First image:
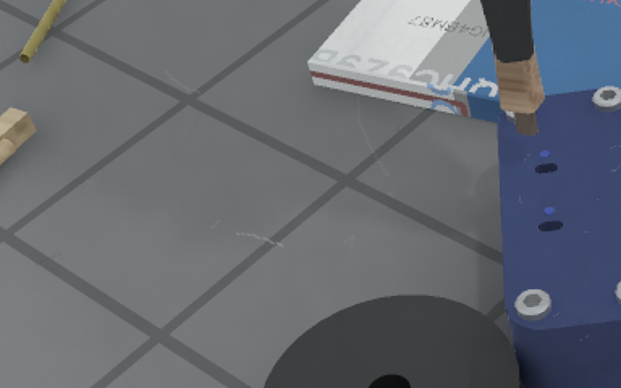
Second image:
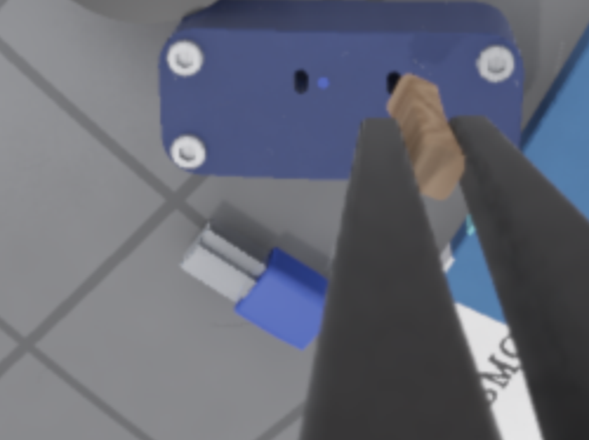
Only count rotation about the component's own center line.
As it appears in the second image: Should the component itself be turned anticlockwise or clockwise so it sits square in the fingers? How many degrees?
Anticlockwise, 25°

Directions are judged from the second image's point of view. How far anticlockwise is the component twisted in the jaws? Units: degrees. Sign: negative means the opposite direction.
-25

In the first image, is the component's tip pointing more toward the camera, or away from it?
Away
